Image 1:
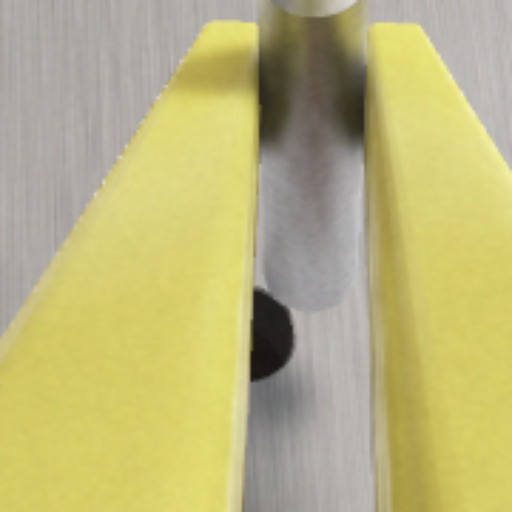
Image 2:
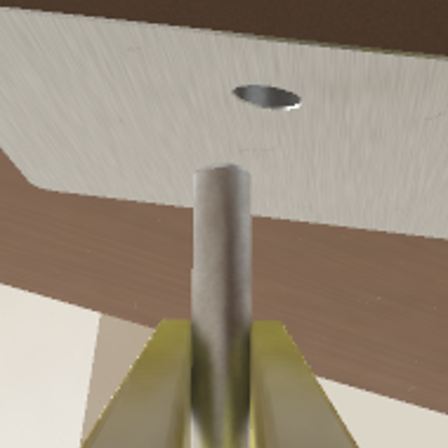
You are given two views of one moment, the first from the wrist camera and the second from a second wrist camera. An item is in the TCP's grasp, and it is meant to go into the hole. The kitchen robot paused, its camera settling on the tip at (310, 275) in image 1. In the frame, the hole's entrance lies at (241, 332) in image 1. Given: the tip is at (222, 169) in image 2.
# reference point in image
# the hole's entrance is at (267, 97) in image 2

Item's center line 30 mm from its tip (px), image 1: (312, 81)
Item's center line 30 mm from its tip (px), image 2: (220, 391)
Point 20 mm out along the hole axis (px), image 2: (246, 241)
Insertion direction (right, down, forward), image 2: [0.14, -0.98, 0.13]
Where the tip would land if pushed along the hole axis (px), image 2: (233, 93)
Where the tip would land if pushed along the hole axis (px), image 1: (293, 335)
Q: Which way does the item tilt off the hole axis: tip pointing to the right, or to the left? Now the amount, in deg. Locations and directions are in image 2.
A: Left, 7.6°
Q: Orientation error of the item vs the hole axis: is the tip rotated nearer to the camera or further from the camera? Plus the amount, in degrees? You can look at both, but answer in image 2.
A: Further, 1.3°
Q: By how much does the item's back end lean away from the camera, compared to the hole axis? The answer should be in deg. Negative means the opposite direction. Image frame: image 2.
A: -1.3
